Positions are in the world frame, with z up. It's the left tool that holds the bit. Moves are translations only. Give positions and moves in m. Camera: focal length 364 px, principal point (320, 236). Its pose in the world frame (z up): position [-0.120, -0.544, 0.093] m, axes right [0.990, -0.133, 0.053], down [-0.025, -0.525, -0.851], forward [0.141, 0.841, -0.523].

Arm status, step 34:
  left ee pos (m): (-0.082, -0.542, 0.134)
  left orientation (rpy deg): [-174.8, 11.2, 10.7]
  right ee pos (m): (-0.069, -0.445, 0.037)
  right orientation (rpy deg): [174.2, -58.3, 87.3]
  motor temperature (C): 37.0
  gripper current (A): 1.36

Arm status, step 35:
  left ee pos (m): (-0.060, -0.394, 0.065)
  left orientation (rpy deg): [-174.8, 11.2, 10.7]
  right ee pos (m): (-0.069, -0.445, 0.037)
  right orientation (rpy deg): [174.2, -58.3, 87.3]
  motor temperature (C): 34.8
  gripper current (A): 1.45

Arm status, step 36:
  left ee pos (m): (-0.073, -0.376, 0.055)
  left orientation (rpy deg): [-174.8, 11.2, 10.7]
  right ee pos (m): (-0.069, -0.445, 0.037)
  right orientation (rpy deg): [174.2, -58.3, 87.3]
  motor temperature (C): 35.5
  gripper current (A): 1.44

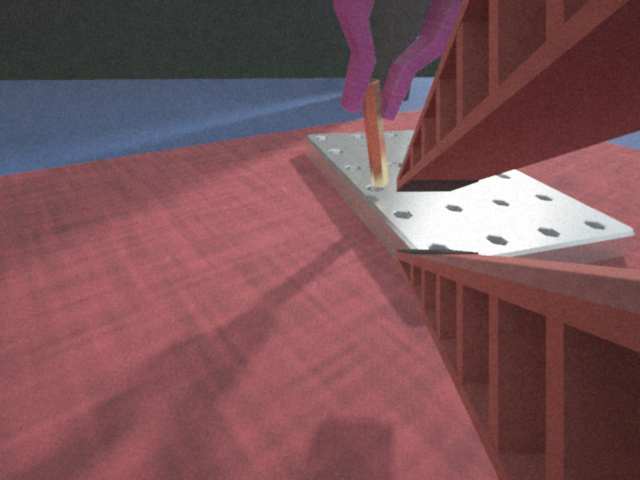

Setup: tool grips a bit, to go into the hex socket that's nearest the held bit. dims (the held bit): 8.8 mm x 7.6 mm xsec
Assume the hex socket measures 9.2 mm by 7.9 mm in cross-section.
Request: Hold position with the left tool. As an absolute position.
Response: (-0.073, -0.376, 0.055)
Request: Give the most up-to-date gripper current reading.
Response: 1.44 A
